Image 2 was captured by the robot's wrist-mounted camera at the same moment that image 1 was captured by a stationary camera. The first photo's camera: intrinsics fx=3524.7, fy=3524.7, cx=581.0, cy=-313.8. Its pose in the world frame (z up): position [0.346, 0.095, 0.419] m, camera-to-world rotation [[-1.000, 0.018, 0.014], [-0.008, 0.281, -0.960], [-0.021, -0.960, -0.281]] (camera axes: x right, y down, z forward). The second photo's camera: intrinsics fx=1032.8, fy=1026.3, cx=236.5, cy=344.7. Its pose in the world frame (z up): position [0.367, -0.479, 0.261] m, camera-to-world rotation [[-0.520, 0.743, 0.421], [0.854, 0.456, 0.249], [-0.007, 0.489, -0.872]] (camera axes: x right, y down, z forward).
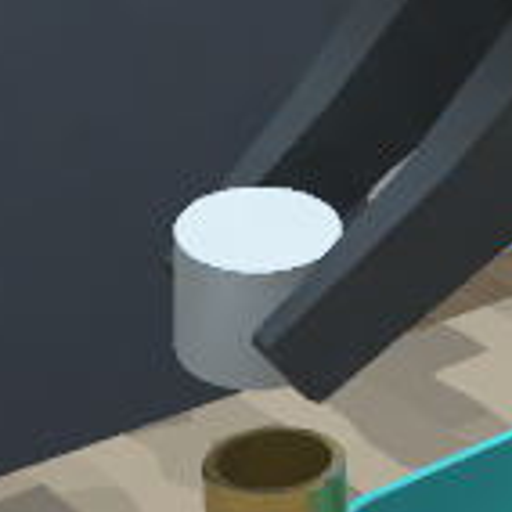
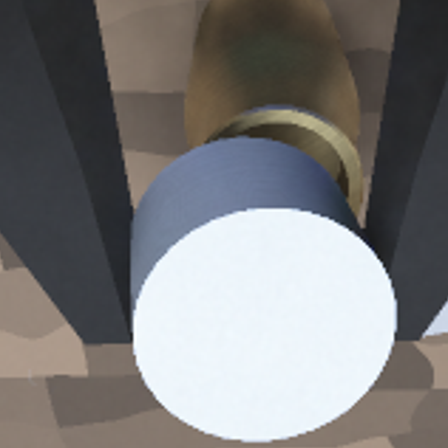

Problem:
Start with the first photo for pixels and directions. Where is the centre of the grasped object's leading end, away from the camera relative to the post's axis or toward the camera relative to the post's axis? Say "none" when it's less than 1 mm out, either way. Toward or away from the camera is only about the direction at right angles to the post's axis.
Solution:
Away
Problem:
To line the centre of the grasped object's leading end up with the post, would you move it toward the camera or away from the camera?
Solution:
Toward
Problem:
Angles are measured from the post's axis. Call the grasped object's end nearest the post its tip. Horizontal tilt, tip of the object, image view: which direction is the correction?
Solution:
Right
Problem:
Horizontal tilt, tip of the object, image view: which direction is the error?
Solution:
Left
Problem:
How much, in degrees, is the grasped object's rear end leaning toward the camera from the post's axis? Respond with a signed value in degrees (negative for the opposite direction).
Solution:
6
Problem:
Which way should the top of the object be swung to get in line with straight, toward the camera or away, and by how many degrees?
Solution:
Away from the camera, 6°
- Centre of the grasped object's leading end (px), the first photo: (257, 346)
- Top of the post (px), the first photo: (274, 459)
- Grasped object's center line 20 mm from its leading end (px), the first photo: (258, 244)
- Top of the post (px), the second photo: (277, 191)
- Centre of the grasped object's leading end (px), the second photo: (241, 244)
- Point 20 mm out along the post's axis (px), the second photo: (281, 248)
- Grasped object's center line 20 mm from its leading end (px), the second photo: (261, 317)
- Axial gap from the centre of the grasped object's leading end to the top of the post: 19 mm
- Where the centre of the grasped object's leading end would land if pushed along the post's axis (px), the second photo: (242, 189)
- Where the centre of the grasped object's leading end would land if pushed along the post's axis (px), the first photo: (262, 447)
